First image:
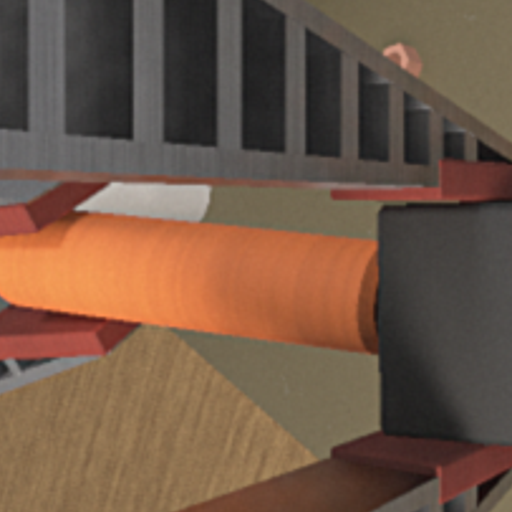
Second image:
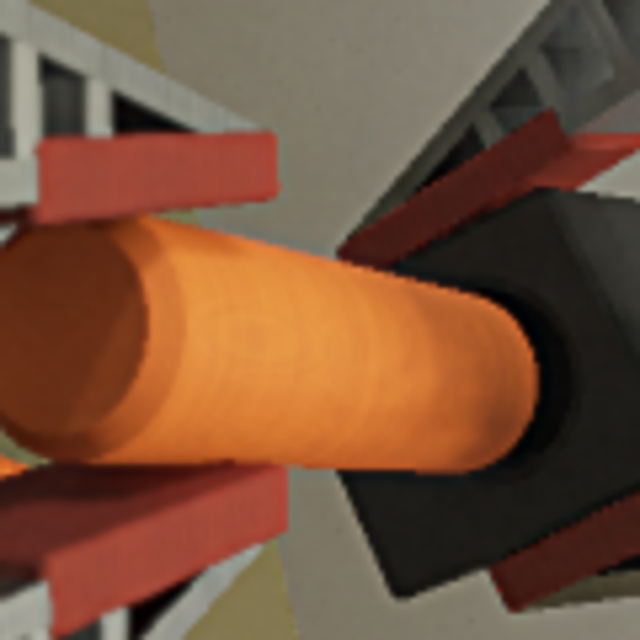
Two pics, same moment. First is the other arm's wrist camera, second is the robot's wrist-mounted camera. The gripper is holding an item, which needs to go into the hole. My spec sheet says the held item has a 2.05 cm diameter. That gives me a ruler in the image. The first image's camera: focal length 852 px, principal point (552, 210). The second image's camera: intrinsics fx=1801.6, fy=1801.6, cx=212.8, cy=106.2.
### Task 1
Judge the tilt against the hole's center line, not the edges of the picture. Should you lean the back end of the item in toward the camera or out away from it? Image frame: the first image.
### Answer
away
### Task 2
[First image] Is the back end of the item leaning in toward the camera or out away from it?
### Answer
toward
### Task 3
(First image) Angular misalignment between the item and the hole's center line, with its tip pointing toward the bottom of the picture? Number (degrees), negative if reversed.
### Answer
4.7
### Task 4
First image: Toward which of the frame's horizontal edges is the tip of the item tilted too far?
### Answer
Toward the bottom edge
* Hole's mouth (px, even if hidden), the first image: (425, 301)
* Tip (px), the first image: (394, 299)
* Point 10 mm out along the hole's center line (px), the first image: (375, 300)
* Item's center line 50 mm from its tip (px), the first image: (160, 271)
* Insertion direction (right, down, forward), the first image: [0.96, 0.00, -0.30]
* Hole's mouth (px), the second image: (480, 380)
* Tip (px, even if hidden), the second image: (458, 382)
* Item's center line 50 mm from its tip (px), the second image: (257, 355)
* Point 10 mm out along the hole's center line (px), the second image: (449, 384)
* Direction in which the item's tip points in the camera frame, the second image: [0.49, 0.18, 0.85]
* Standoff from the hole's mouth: 6.3 mm
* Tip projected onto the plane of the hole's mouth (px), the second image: (478, 380)
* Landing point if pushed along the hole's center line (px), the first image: (426, 300)
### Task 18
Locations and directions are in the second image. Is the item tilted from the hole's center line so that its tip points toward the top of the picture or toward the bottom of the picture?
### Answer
Down
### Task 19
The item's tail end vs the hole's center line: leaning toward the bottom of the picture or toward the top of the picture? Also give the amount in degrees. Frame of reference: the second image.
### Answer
Up, 5.5 degrees
